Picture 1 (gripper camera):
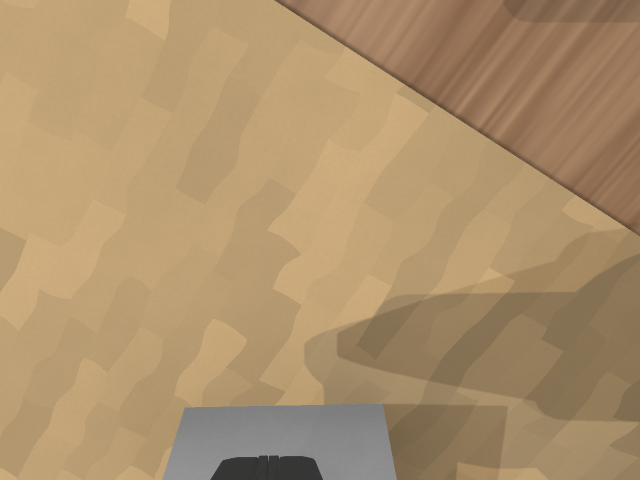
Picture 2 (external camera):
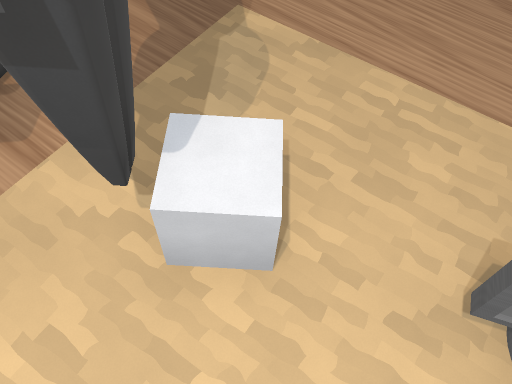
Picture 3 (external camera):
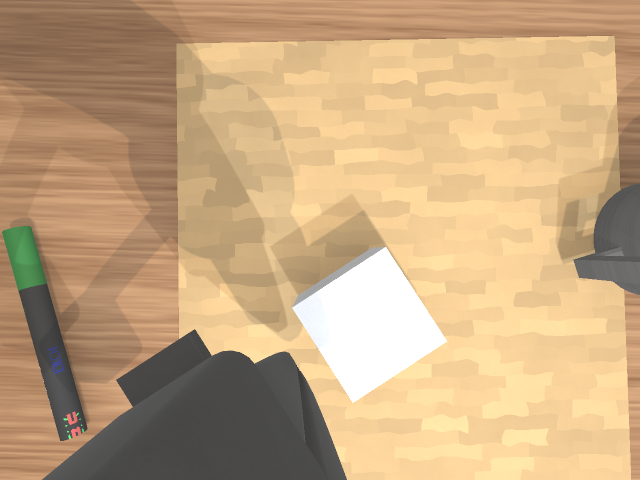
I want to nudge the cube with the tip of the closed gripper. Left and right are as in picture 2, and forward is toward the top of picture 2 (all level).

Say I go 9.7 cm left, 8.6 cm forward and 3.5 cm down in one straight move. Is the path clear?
Yes.
